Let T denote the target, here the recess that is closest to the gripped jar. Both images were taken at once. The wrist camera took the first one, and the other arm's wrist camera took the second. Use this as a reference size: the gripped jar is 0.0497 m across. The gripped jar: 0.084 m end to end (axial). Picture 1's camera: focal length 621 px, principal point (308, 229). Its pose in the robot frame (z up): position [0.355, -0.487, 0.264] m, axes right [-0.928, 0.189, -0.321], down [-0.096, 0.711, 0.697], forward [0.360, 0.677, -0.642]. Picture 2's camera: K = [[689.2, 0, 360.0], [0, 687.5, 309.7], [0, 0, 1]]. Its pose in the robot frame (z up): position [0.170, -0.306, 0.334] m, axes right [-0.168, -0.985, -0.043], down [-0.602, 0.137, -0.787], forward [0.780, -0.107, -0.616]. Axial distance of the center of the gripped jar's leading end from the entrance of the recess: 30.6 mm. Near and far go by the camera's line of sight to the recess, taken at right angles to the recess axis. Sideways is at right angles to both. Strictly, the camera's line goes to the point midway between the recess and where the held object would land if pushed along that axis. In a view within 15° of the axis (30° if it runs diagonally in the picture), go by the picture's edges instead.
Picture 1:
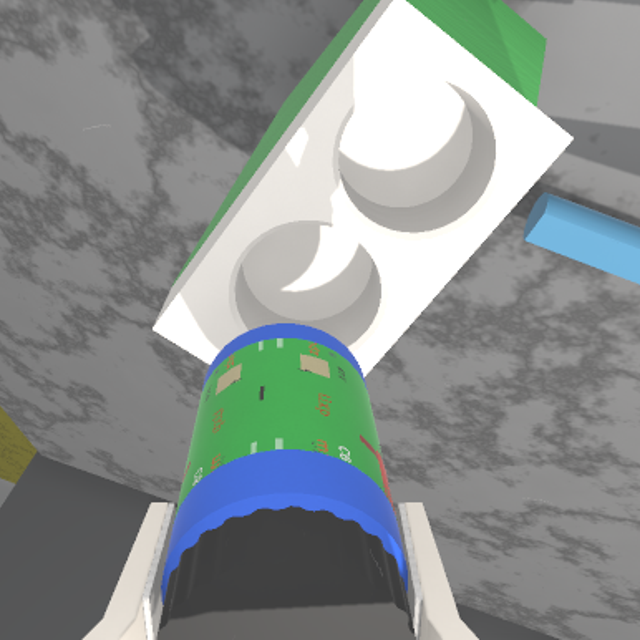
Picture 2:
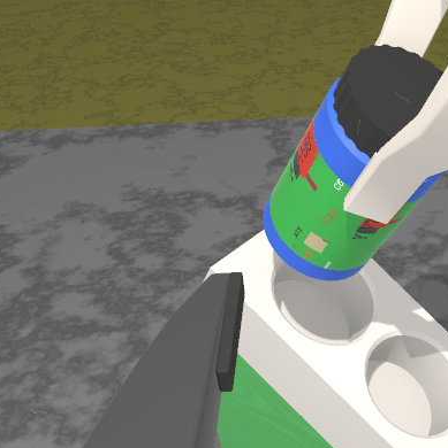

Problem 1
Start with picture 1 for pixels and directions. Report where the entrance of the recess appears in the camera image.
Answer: (308, 296)

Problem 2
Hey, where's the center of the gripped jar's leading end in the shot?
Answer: (284, 392)

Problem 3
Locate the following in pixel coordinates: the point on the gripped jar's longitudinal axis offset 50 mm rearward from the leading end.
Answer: (285, 516)

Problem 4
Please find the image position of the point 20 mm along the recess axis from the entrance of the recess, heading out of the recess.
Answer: (309, 323)

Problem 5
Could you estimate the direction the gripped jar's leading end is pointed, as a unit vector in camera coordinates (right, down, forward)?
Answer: [-0.04, -0.33, 0.94]

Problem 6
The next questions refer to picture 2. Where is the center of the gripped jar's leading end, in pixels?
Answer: (316, 233)

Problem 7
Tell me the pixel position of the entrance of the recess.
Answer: (326, 293)

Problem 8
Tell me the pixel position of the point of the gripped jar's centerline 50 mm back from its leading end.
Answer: (367, 160)

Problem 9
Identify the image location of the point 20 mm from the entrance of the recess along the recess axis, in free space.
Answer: (344, 271)

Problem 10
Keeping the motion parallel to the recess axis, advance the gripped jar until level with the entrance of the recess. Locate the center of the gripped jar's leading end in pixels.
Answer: (291, 270)

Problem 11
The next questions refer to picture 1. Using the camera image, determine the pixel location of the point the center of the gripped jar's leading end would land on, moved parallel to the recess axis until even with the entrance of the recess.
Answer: (287, 342)

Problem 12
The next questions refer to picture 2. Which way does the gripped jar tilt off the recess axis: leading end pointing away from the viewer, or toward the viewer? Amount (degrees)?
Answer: away, 1°

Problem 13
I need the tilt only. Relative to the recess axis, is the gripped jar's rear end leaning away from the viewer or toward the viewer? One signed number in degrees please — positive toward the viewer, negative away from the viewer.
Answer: 1

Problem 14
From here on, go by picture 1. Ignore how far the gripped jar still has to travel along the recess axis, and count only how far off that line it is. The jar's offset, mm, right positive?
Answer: -7.3 mm
